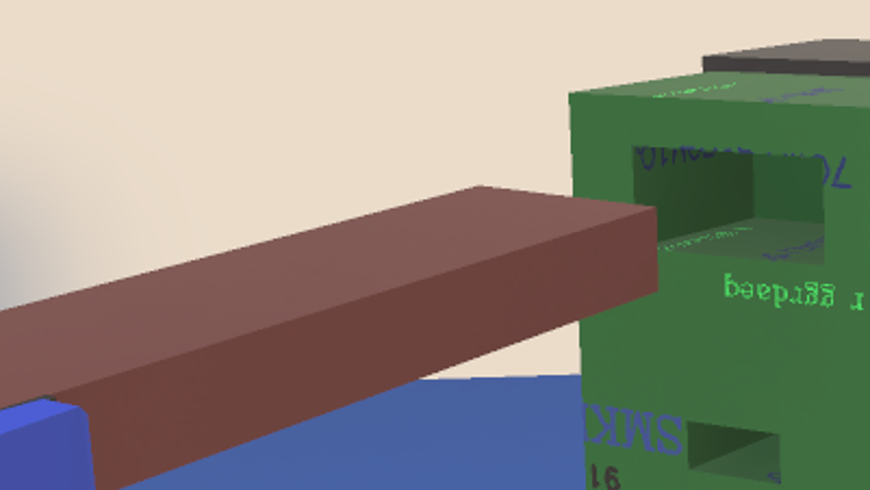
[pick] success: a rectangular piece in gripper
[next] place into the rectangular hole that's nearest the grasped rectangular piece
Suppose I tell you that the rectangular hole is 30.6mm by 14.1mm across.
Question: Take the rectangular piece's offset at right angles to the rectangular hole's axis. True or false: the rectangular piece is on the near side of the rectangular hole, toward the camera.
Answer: False
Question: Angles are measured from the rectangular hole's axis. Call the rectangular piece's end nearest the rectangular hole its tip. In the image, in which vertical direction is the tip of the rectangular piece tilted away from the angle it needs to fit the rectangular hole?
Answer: Up
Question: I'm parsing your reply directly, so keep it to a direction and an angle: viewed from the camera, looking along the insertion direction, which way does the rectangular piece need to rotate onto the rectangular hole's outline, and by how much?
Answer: counterclockwise 2°
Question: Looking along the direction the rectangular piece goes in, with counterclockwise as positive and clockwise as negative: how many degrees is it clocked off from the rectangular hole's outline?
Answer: -2°
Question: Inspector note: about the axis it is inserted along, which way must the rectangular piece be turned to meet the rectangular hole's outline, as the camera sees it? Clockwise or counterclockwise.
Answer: counterclockwise
